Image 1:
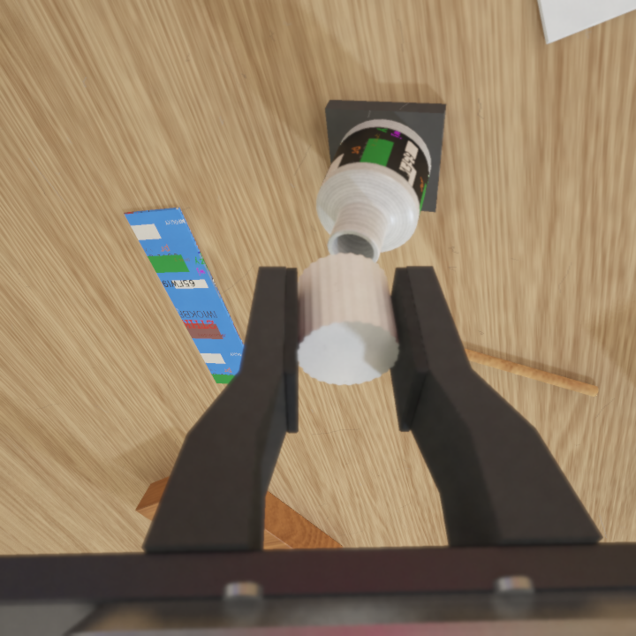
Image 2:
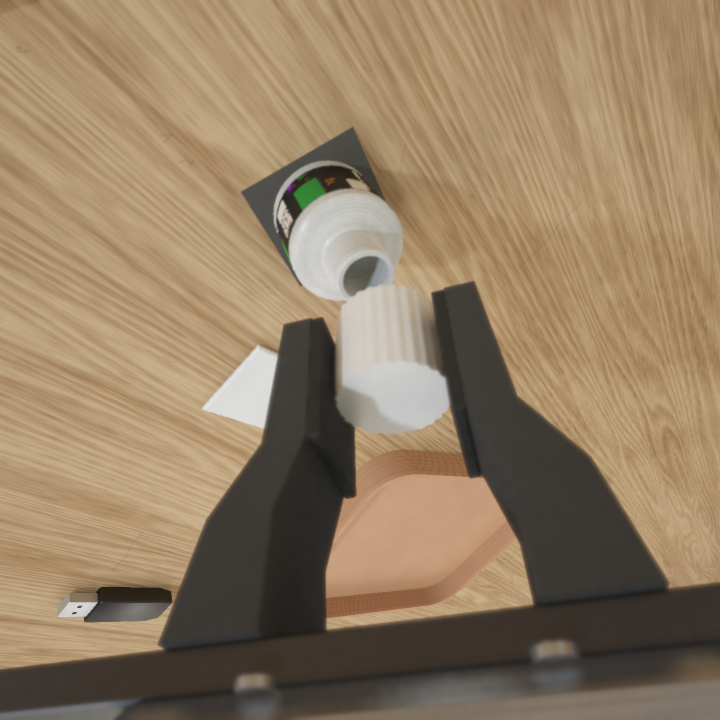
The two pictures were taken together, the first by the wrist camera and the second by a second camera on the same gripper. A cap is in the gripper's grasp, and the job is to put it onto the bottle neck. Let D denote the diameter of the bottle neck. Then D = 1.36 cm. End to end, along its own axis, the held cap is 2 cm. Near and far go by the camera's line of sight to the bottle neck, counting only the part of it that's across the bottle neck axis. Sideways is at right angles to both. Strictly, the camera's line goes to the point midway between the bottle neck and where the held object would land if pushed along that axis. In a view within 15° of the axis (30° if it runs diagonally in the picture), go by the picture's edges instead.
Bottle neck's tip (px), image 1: (352, 250)
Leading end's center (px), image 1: (342, 288)
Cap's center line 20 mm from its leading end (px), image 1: (348, 355)
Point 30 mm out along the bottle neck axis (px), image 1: (320, 343)
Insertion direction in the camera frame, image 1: [0.28, -0.76, 0.59]
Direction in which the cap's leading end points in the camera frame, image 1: [-0.03, -0.73, 0.68]
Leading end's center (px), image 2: (387, 324)
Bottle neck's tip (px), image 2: (366, 278)
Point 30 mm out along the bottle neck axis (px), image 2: (416, 355)
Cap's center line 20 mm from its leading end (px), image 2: (393, 400)
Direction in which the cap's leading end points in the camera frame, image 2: [-0.03, -0.73, 0.68]
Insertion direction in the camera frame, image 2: [-0.29, -0.58, 0.76]
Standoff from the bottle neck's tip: 15.0 mm
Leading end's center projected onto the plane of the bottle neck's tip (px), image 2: (365, 288)
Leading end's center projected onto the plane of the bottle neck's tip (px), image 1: (357, 244)
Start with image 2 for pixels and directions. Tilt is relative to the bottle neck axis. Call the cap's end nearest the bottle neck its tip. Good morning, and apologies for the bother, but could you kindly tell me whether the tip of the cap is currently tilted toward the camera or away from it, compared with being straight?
Toward
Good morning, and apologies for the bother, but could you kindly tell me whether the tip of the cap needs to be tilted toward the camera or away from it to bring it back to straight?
Away
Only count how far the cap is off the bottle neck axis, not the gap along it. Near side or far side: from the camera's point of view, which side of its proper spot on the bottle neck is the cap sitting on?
Far side
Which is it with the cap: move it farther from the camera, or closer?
Move it closer to the camera, 2.1 mm.
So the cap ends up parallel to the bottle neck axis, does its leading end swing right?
No
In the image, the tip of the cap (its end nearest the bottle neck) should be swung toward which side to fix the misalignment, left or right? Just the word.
left
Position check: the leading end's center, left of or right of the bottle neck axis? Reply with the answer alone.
Left
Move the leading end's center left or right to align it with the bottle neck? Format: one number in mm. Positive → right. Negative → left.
1.5
